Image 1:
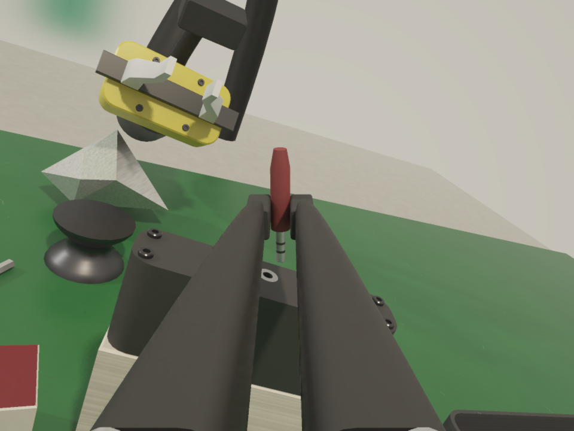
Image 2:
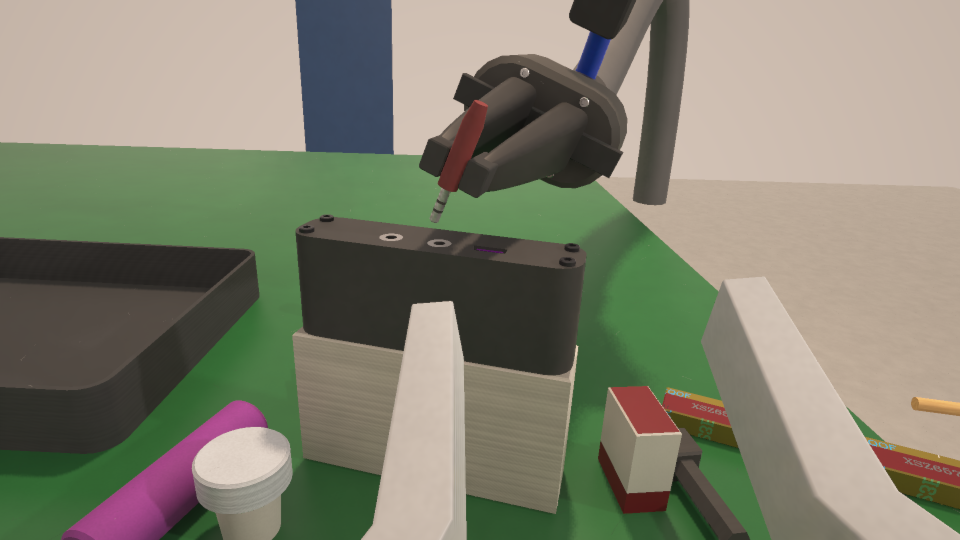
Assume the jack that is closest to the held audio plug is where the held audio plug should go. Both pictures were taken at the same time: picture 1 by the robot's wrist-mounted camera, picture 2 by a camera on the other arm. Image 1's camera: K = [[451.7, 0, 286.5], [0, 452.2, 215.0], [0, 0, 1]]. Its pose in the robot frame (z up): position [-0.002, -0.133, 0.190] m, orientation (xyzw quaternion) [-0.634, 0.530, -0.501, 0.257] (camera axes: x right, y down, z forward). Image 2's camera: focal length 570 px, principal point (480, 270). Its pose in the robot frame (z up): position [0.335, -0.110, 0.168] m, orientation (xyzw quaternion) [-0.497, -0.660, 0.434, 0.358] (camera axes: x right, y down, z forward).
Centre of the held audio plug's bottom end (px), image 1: (280, 261)
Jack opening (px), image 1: (267, 275)
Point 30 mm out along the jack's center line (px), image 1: (295, 209)
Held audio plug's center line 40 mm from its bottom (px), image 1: (280, 161)
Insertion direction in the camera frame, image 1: [-0.36, 0.86, 0.37]
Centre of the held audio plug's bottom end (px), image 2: (433, 221)
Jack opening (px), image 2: (439, 243)
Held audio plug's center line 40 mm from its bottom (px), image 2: (475, 116)
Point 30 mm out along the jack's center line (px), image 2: (440, 159)
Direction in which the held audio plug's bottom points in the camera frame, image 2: [-0.38, 0.81, 0.45]
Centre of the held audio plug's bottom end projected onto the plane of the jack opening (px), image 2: (433, 242)
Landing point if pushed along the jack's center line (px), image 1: (273, 277)
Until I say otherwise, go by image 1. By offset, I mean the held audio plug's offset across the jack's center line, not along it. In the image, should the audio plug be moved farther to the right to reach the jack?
No
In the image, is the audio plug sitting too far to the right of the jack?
Yes
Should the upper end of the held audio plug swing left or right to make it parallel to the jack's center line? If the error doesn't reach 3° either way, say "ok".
Right
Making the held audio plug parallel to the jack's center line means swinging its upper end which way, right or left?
Right
